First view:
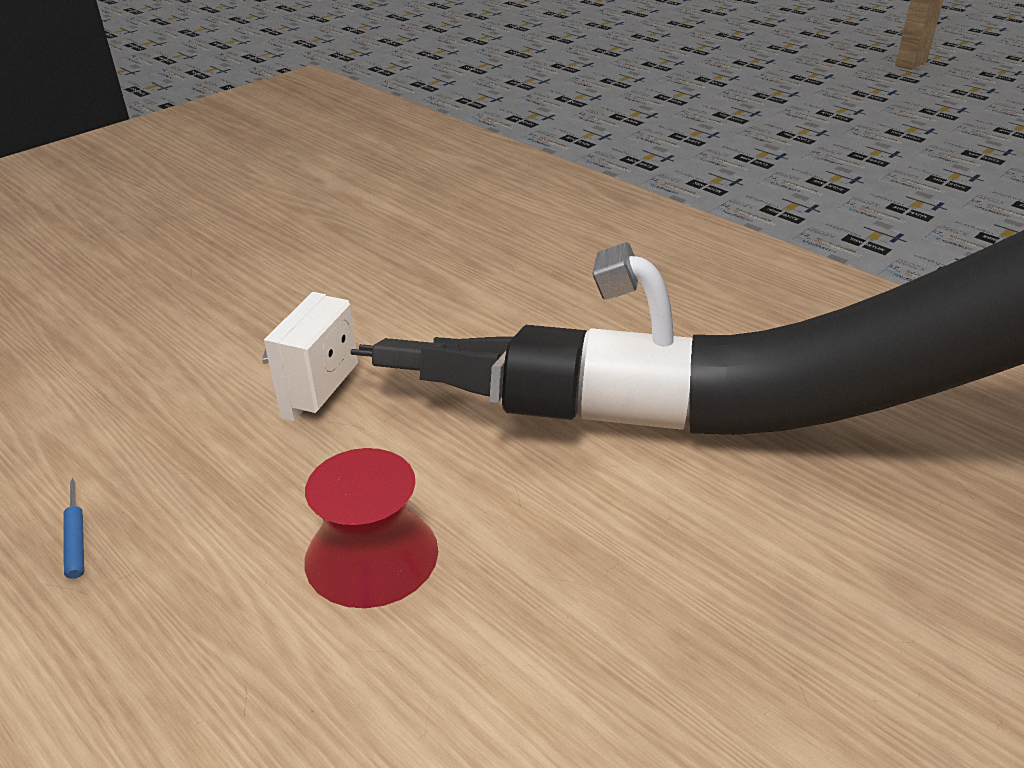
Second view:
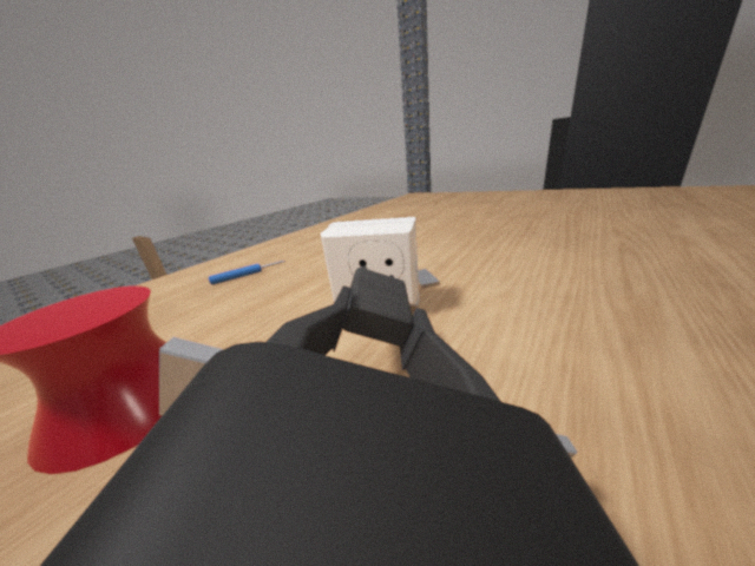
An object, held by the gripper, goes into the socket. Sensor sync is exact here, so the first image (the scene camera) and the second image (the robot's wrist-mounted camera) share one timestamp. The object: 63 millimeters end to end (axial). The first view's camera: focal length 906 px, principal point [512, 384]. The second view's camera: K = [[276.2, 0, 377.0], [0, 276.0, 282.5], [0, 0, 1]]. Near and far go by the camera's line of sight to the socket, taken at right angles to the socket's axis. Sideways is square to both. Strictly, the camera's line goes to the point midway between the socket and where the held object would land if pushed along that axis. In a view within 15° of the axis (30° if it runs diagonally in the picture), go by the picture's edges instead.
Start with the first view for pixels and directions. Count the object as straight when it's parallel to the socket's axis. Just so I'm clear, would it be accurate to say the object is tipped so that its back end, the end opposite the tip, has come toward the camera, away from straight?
No
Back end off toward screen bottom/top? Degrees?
Toward screen top, 6°
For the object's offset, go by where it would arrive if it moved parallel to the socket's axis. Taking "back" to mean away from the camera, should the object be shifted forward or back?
forward
